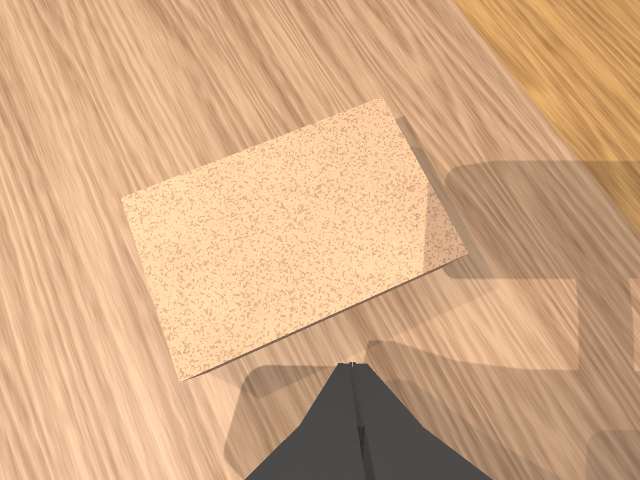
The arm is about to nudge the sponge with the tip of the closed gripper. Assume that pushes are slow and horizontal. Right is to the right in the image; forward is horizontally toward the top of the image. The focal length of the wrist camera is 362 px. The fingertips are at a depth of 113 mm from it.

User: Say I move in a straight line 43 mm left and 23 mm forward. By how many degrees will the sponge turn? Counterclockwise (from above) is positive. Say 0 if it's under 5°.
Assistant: -22

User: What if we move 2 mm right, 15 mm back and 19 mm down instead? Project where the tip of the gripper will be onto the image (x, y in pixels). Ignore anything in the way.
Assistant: [354, 417]
